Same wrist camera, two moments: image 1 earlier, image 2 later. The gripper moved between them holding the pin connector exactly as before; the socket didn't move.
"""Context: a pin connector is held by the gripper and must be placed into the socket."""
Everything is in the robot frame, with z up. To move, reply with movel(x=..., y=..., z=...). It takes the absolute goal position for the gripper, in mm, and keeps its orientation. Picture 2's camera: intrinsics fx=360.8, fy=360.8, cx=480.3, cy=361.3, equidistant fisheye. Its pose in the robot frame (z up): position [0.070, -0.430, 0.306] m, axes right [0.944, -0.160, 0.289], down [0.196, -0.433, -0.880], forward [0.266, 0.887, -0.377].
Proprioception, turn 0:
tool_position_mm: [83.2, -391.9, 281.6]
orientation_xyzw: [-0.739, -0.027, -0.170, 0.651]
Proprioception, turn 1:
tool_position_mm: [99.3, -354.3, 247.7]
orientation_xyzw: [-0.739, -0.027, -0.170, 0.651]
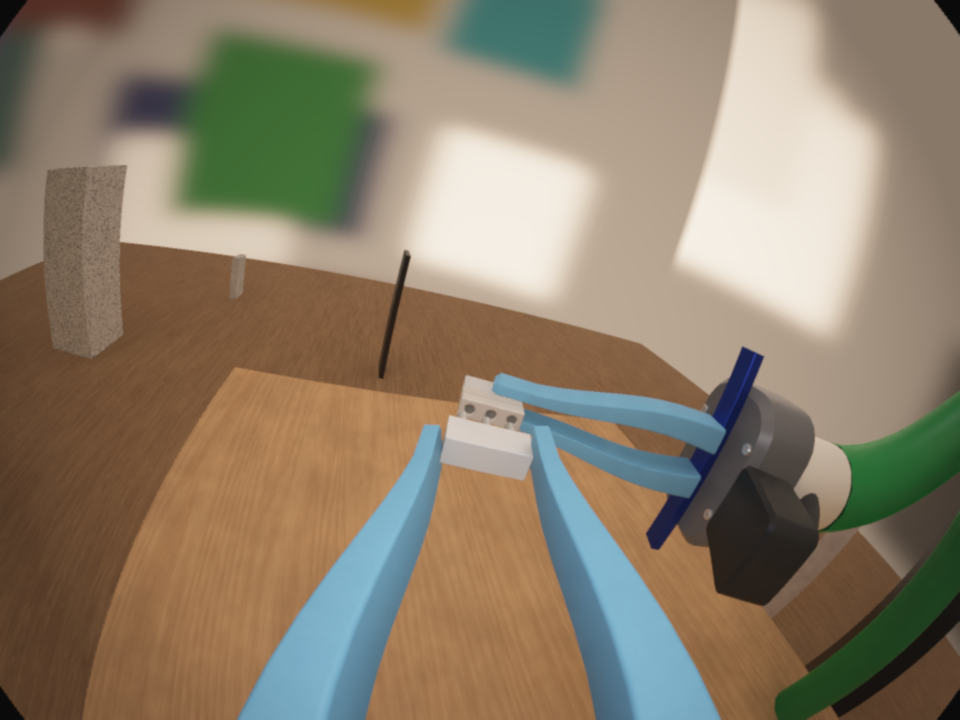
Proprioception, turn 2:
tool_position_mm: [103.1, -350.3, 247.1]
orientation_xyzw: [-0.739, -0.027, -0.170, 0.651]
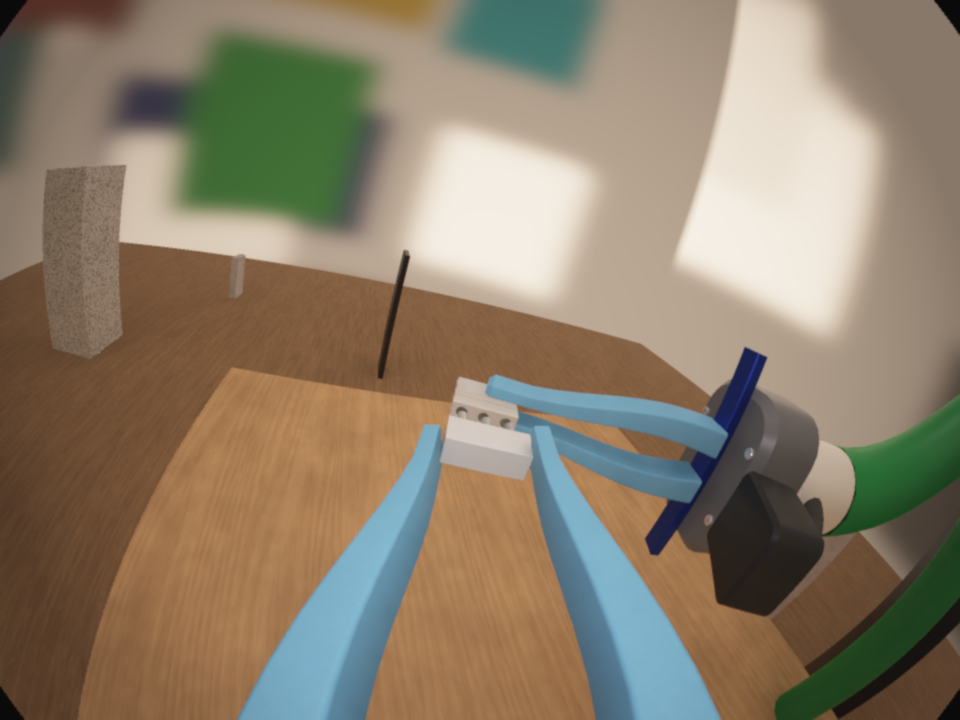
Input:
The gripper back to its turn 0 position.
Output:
movel(x=83.2, y=-391.9, z=281.6)

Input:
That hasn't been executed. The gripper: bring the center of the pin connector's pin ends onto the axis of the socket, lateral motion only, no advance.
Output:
movel(x=103.0, y=-350.5, z=244.2)
